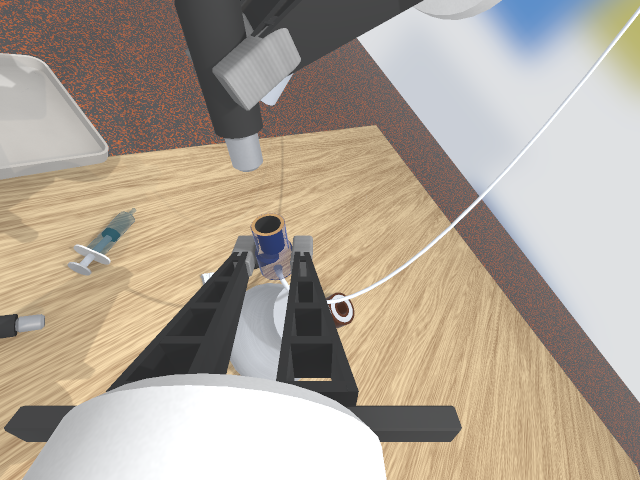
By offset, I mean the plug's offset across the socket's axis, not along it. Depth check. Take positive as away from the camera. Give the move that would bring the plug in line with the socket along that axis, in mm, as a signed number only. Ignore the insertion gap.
+1.1
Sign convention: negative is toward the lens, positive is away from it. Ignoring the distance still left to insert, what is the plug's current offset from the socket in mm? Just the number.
-1.1
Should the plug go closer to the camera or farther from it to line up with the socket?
Farther
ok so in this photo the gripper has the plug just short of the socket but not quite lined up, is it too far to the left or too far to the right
too far to the left
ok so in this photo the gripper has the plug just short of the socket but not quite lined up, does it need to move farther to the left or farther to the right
farther to the right
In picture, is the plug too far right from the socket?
No
